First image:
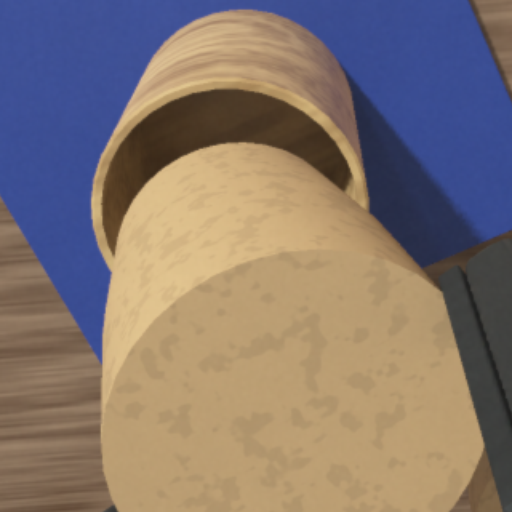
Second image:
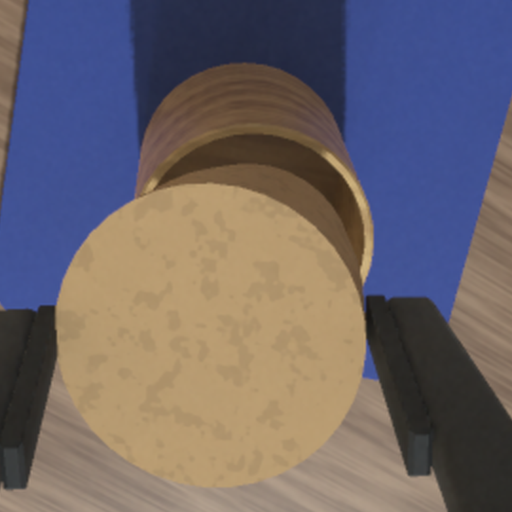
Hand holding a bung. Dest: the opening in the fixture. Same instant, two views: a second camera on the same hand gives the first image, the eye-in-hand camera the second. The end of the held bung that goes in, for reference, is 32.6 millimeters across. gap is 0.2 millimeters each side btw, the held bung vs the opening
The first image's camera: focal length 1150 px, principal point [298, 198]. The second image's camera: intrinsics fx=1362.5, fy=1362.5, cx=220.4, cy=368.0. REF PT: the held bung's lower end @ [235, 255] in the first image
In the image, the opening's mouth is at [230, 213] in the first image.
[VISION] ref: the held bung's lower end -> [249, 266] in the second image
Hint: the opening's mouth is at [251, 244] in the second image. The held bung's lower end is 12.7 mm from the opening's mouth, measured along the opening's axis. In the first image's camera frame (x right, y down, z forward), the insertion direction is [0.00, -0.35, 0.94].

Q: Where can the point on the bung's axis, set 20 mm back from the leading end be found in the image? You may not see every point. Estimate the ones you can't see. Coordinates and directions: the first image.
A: [264, 333]
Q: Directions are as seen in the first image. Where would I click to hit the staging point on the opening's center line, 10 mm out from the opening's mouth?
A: [225, 243]
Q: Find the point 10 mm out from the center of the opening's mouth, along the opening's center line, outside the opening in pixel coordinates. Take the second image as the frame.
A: [254, 267]
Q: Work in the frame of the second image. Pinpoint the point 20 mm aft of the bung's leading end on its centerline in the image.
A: [230, 300]
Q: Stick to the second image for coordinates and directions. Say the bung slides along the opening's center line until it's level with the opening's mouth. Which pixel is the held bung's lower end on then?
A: [246, 237]
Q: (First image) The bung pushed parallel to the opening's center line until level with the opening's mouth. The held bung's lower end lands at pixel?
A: [240, 216]
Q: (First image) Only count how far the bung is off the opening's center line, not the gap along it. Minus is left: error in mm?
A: 1.4 mm
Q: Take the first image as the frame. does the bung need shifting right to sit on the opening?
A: no
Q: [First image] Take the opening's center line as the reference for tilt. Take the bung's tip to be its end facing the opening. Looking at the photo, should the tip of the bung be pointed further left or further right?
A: It should be pointed further right.
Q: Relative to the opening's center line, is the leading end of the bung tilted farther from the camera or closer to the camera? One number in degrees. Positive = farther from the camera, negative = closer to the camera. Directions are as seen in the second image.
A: 8
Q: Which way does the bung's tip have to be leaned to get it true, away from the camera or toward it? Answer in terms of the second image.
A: Toward
